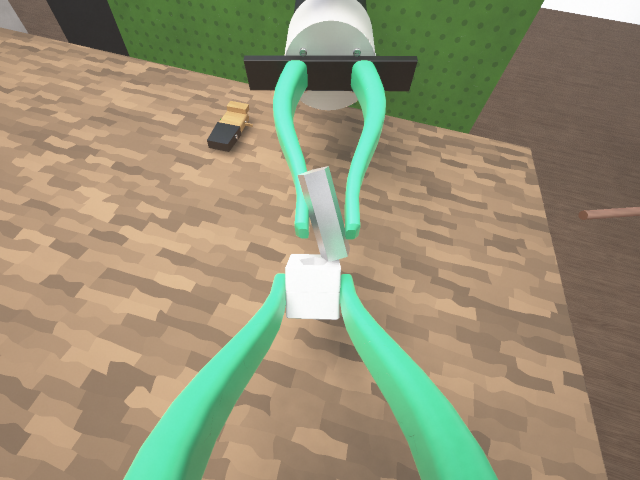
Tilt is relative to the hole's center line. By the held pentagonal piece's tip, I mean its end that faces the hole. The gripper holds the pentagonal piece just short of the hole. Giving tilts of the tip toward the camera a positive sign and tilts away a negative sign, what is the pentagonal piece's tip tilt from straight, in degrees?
-6°

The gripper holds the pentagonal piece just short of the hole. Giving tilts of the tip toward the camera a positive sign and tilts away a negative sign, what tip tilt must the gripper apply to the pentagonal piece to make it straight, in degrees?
+6°

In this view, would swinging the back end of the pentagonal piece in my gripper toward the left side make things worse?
Yes

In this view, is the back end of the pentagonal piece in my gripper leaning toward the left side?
Yes

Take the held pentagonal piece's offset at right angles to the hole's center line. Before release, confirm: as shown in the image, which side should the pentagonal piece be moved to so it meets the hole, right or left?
Left

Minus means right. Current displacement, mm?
-10.8 mm
